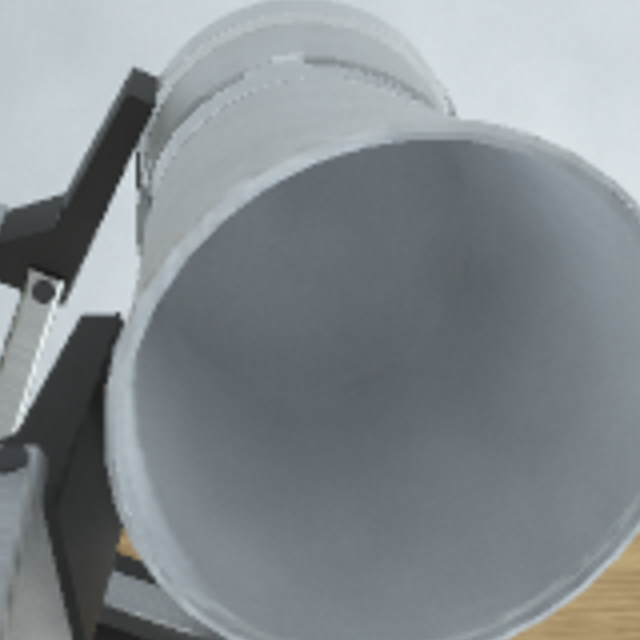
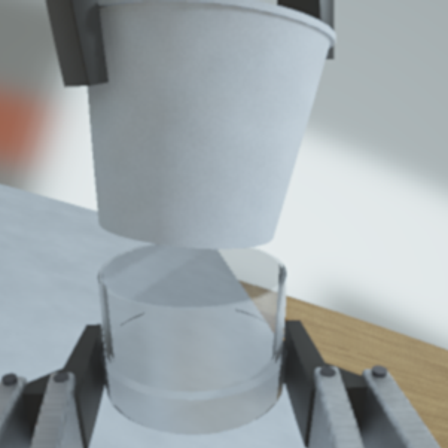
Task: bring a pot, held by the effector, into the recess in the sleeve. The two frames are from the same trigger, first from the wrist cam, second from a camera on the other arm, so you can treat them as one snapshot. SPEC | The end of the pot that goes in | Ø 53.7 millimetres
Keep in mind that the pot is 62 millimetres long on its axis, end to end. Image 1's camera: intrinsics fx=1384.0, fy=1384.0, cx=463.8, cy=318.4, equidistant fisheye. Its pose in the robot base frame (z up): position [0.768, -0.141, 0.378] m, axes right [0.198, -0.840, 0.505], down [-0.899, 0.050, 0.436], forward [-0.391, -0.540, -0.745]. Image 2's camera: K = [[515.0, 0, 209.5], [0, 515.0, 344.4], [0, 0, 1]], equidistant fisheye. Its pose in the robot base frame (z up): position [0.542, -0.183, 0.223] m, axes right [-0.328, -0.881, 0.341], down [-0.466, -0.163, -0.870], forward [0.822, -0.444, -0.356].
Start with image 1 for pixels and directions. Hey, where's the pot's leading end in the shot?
(313, 241)
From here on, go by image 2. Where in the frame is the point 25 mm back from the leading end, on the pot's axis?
(194, 145)
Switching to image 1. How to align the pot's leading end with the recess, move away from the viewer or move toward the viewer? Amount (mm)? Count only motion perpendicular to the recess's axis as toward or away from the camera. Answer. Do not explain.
2.8 mm away
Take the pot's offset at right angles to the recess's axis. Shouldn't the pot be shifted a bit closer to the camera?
No
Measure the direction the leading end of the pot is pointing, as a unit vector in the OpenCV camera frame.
[-0.29, -0.40, 0.87]
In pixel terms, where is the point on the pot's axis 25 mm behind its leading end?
(347, 302)
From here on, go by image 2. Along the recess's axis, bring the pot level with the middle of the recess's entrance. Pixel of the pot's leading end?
(187, 265)
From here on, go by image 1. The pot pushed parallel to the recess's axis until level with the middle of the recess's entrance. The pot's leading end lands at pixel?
(308, 212)
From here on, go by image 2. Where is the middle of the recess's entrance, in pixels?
(192, 268)
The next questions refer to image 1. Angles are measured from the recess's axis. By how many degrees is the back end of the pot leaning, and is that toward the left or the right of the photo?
8°, toward the right.
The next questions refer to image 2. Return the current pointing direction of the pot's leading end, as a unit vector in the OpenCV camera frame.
[-0.10, 0.90, 0.42]
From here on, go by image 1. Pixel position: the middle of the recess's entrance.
(310, 228)
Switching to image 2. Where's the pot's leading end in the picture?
(186, 226)
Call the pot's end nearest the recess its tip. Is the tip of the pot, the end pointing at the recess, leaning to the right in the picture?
No
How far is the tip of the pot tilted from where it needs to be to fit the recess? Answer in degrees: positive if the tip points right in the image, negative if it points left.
-6°
